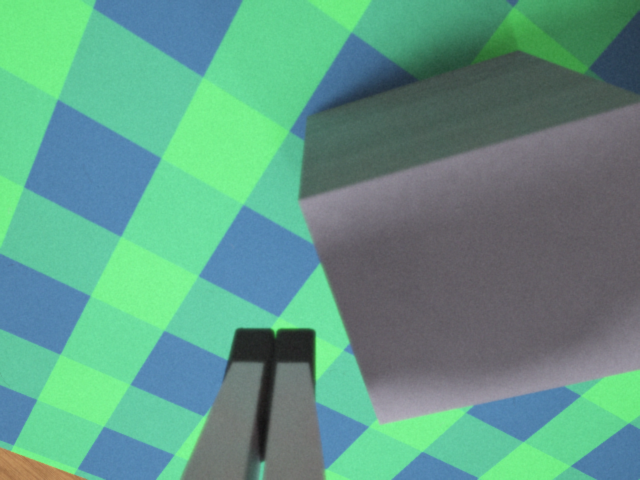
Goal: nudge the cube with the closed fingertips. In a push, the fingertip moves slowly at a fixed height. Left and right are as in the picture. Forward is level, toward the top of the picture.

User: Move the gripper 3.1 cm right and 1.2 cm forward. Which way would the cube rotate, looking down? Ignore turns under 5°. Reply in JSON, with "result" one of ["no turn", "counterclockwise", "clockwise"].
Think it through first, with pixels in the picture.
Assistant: The push goes from (276, 350) to (414, 309).
In the picture, it goes mostly right.
The center of mass is at (453, 224). Projected to the push's height, it's at (474, 263).
The push's line passes below the center of mass.
Pushing right, below the center of mass, turns it counterclockwise.
Answer: {"result": "counterclockwise"}

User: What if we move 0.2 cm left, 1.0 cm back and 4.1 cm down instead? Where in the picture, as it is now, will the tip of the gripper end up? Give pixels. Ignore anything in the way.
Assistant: (282, 287)

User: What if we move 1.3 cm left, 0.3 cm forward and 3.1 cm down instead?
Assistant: (241, 270)

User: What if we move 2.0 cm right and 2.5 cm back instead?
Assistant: (357, 423)

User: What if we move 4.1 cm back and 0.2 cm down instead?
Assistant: (283, 459)
